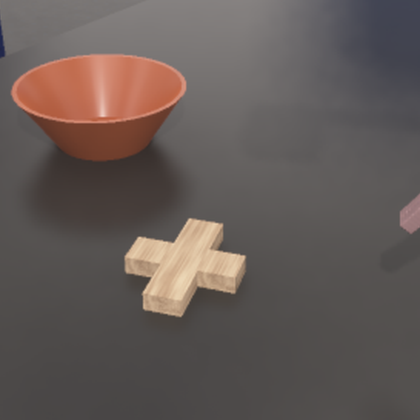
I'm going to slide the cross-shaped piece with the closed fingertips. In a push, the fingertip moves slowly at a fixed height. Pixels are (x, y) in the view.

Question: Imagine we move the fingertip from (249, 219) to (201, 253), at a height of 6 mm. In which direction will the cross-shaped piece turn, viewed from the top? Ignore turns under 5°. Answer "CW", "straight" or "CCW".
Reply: CCW
